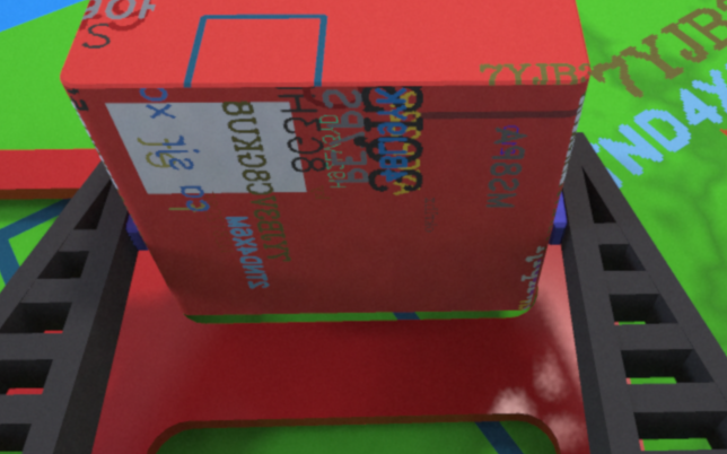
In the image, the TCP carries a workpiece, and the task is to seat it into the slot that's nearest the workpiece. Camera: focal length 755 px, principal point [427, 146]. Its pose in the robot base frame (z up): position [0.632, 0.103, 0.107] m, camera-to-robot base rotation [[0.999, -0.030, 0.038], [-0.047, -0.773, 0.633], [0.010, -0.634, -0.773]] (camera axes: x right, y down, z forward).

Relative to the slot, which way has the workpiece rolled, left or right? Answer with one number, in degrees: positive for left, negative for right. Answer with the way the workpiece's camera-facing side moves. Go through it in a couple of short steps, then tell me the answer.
Across its bottom, its midline runs from [188, 255] to [528, 251]
Matched to the slot, that would run from [188, 256] to [528, 250]
So it's rolled about 0°
=> 0
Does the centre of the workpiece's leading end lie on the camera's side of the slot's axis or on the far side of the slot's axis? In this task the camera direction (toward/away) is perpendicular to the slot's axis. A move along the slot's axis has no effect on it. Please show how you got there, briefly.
Bottom at [359, 253], slot at [360, 247]
Gap along the axis ≈ 11.8 mm
Pushed straight in, it lands at [363, 287]
Its miss has a component of 40.0 px towards the camera
Scale that way ≈ 4.67 px/mm
Offset = 40.0 / 4.67 = 8.6 mm
=> camera's side
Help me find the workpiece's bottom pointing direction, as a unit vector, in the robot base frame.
[0.00, 0.00, -1.00]
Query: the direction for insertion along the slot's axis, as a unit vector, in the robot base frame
[0.00, 0.00, -1.00]
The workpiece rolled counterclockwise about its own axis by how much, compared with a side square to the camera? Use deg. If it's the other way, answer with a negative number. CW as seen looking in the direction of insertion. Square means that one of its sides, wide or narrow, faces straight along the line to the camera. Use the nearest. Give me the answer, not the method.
-8
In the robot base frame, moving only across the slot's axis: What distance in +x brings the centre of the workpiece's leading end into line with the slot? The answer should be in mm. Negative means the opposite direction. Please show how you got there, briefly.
Move right ≈ 0.3 mm, along [0.99, 0.10, 0.00]
Move away from the camera ≈ 8.6 mm, along [-0.10, 0.99, 0.00]
x: 0.3 × 0.99 + 8.6 × -0.1 = -0.6 mm
=> -0.6
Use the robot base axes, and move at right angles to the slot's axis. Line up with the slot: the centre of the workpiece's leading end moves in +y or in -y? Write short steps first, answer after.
Move right ≈ 0.3 mm, along [0.99, 0.10, 0.00]
Move away from the camera ≈ 8.6 mm, along [-0.10, 0.99, 0.00]
y: 0.3 × 0.1 + 8.6 × 0.99 = 8.5 mm
=> +y
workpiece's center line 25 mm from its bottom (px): [349, 163]
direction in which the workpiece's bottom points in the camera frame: [-0.01, 0.63, 0.77]
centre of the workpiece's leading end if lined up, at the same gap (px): [356, 212]
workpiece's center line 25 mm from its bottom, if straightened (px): [349, 163]
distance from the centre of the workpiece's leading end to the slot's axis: 8.6 mm
